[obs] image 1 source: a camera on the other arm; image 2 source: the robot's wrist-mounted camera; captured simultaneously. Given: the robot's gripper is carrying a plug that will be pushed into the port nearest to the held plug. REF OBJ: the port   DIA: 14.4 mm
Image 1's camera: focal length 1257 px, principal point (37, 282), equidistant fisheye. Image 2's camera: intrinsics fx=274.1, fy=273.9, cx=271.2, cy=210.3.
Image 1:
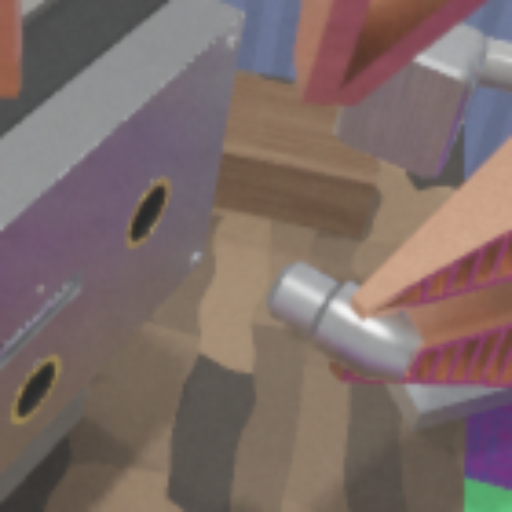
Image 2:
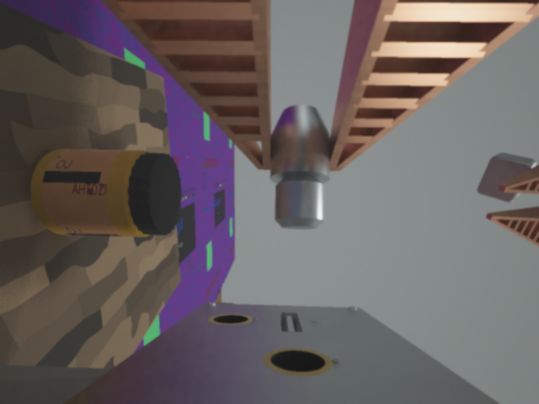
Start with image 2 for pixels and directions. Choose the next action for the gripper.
It's lined up and straight, so push it straight in.
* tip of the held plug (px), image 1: (278, 285)
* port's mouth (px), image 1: (148, 213)
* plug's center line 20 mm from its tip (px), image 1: (356, 328)
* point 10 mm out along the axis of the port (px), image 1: (184, 233)
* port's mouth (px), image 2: (297, 360)
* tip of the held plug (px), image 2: (299, 227)
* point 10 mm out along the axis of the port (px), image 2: (298, 320)
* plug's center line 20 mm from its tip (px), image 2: (299, 159)
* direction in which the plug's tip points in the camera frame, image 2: [-0.02, 0.99, -0.15]
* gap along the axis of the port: 35 mm
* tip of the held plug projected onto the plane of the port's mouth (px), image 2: (297, 360)
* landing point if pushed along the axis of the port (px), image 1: (148, 213)
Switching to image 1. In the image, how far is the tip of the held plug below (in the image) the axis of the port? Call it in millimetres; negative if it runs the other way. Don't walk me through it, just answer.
0
